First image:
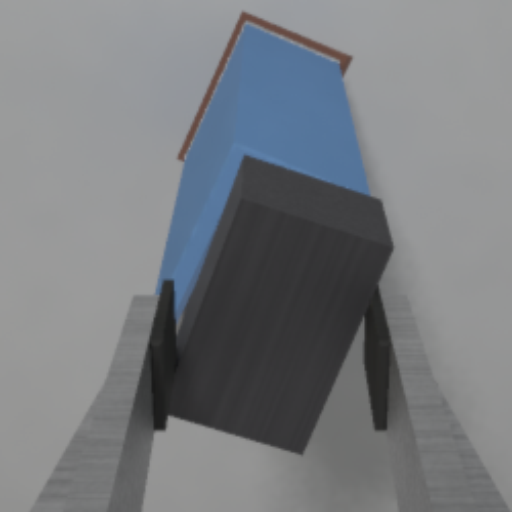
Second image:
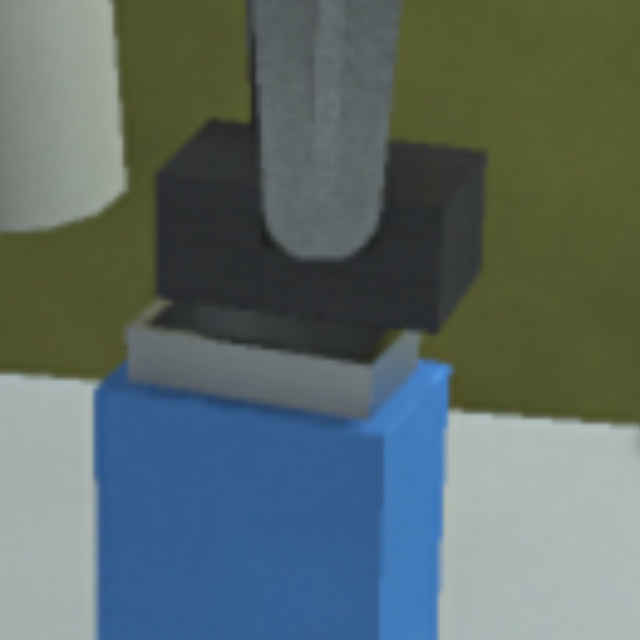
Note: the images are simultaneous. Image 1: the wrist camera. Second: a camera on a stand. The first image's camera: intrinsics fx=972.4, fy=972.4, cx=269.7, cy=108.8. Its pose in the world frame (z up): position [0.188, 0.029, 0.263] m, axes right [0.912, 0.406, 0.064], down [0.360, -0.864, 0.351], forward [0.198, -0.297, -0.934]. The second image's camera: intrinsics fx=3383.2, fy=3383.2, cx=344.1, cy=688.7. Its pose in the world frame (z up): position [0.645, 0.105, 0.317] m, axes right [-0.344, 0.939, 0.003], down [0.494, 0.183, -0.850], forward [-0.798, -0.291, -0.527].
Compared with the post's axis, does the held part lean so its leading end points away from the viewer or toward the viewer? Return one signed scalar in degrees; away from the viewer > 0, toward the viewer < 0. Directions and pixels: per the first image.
0

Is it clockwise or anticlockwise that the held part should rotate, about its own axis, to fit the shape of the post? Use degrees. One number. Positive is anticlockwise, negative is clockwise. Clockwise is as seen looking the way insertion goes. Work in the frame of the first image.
-4

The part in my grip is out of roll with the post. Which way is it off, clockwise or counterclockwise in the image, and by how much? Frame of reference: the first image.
Counterclockwise, by 4°.

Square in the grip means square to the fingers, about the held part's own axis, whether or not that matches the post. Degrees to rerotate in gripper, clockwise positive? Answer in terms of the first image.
-20°

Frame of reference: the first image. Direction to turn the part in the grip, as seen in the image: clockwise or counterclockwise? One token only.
counterclockwise

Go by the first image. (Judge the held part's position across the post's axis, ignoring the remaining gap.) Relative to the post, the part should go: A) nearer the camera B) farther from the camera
B
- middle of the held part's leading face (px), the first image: (273, 276)
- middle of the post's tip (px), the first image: (255, 289)
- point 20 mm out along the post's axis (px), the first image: (253, 348)
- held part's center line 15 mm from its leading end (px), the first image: (273, 321)
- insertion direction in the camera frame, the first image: [0.00, -0.32, 0.95]
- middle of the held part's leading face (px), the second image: (319, 285)
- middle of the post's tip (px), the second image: (274, 320)
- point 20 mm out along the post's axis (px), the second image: (277, 188)
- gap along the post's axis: 6.5 mm
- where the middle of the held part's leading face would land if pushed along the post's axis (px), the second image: (318, 328)
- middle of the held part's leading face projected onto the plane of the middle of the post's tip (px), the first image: (272, 259)
